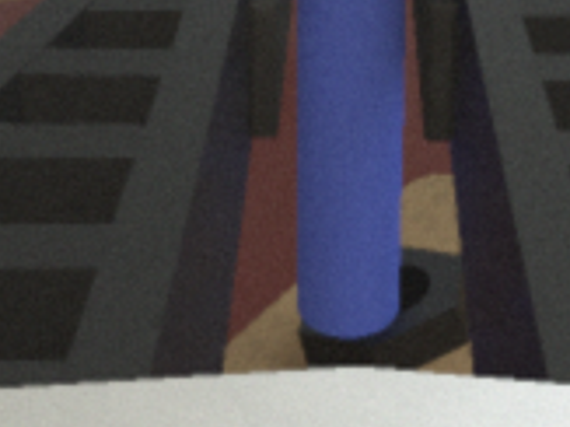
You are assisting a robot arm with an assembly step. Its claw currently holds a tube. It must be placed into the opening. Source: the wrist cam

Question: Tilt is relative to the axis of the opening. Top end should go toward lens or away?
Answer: away
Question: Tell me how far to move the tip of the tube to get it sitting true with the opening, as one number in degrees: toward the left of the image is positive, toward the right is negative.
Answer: -14°
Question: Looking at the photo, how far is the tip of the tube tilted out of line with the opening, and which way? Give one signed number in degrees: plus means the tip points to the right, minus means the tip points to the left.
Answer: -14°
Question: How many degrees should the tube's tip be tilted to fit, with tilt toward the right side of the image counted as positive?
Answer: 14°
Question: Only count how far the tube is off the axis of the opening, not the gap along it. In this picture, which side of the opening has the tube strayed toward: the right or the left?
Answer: It has strayed toward the left.
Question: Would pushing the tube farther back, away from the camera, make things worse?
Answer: No
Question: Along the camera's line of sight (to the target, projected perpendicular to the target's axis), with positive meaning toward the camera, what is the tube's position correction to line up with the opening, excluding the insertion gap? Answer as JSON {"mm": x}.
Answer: {"mm": -3.4}
